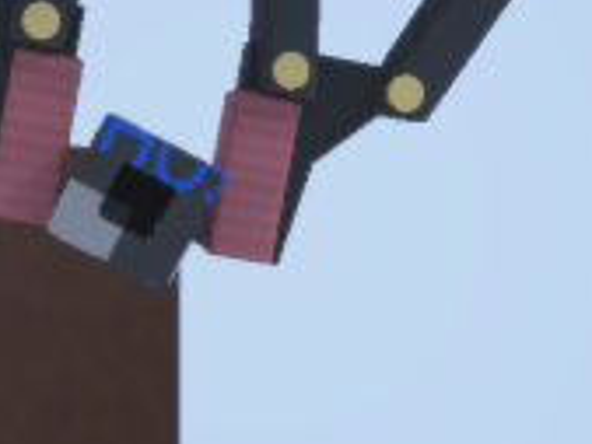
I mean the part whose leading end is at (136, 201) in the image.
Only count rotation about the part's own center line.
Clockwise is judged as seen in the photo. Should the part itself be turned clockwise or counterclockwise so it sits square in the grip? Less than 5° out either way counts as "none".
counterclockwise
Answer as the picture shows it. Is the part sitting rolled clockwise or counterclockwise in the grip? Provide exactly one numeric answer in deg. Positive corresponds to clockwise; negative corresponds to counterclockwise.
+18
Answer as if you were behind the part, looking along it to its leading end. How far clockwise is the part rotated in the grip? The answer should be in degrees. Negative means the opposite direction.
-18
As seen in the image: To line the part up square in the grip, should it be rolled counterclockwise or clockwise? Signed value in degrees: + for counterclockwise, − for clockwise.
+18
